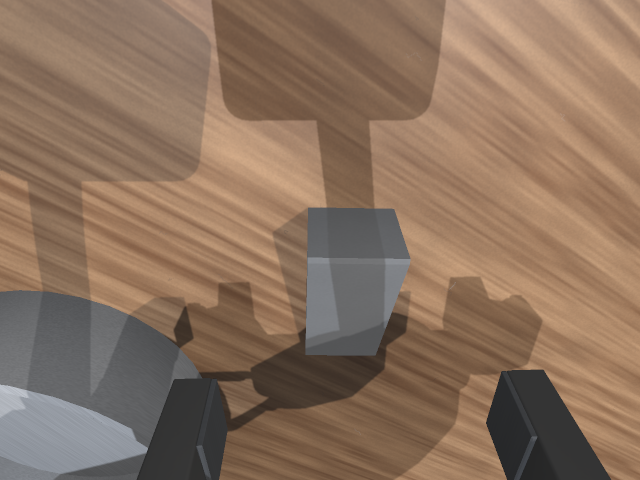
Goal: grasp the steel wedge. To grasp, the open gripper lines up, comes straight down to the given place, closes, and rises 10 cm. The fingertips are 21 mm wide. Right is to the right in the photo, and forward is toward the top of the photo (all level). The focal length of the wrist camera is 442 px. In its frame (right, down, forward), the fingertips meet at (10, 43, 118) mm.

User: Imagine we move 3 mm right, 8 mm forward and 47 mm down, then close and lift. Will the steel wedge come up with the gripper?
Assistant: Yes.

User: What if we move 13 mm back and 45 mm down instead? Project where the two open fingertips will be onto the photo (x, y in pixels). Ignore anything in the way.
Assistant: (247, 321) and (443, 316)

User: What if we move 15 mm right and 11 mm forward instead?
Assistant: (276, 375) and (560, 368)

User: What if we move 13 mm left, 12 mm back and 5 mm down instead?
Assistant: (186, 416) and (433, 410)
